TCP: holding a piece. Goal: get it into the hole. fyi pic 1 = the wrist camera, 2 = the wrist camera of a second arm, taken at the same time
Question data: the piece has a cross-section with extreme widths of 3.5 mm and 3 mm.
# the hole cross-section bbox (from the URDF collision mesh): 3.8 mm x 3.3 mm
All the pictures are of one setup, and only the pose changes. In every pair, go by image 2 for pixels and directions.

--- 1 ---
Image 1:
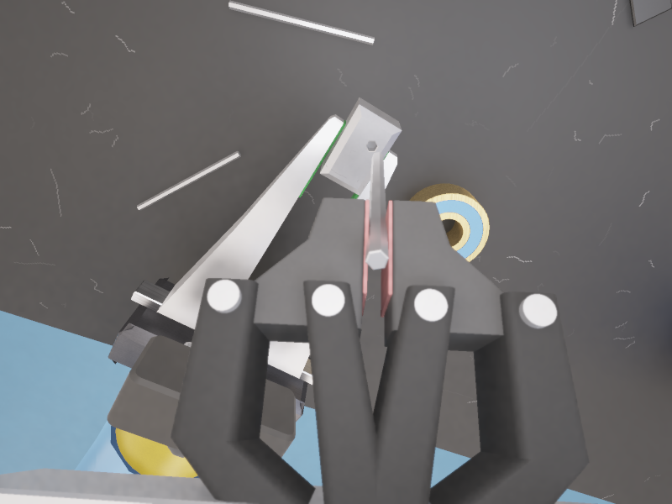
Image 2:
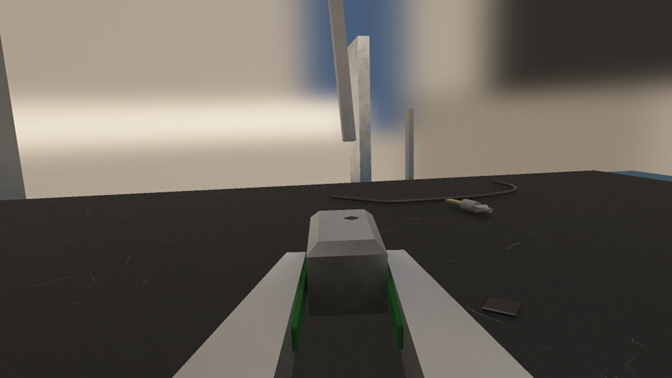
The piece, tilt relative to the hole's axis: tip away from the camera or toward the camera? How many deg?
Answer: toward, 3°

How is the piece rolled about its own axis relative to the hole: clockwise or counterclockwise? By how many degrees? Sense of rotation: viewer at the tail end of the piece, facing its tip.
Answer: counterclockwise, 13°

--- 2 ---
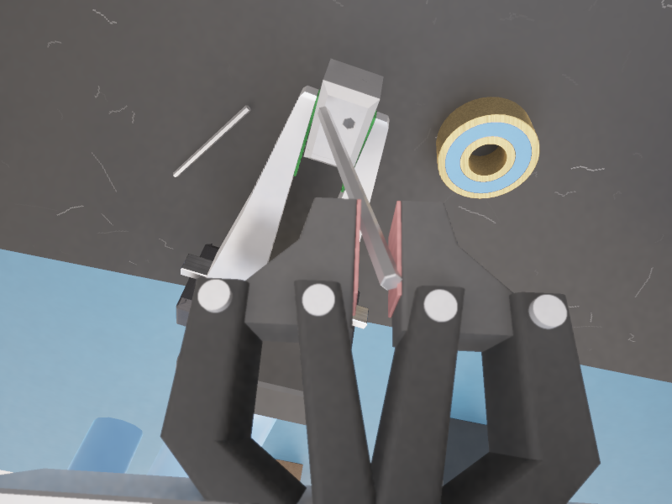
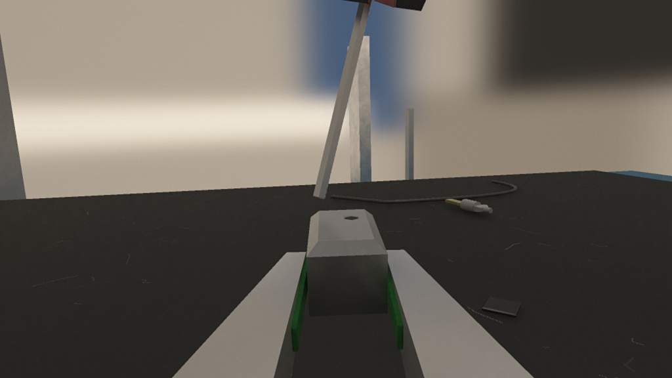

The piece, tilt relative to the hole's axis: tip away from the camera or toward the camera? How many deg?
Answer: toward, 14°

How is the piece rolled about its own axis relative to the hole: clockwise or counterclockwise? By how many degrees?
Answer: clockwise, 4°

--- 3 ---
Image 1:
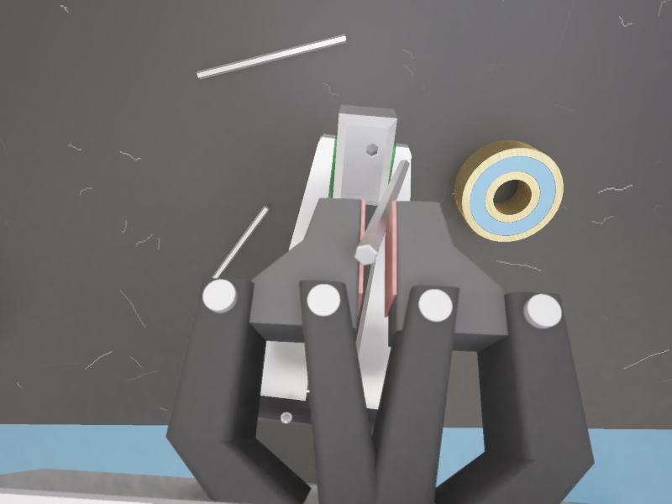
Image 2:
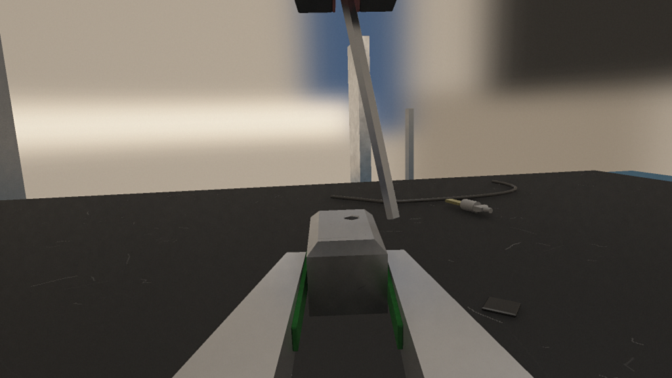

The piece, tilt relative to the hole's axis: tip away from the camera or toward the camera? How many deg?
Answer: toward, 5°

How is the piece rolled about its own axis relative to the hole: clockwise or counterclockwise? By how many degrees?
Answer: clockwise, 8°
